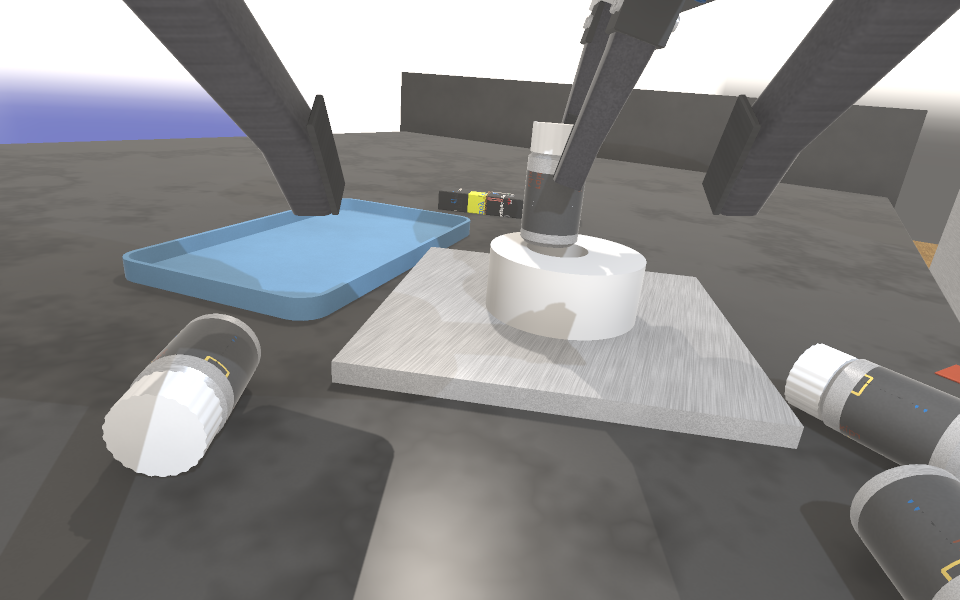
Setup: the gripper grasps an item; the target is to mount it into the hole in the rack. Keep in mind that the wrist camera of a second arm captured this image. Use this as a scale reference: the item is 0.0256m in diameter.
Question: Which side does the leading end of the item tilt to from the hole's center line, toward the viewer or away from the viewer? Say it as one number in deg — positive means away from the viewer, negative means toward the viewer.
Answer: -2
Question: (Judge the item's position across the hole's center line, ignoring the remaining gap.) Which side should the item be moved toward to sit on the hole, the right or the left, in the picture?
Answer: right
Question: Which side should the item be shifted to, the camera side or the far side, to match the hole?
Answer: The camera side, 3.8 mm.
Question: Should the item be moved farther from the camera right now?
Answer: No
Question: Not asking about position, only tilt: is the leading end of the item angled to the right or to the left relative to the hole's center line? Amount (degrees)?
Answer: 0°
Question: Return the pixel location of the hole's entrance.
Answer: (557, 248)
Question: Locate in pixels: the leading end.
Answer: (548, 241)
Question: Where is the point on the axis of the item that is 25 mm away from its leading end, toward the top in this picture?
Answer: (554, 185)
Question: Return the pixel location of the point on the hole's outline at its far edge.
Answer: (558, 241)
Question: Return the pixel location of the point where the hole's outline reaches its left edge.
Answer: (526, 245)
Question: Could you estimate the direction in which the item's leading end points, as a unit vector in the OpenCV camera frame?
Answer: [-0.08, 0.94, 0.33]
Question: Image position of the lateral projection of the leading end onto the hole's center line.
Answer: (557, 245)
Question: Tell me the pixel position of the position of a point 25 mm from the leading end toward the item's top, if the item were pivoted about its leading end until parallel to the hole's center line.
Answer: (555, 186)
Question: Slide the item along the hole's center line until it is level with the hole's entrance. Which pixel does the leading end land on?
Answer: (547, 245)
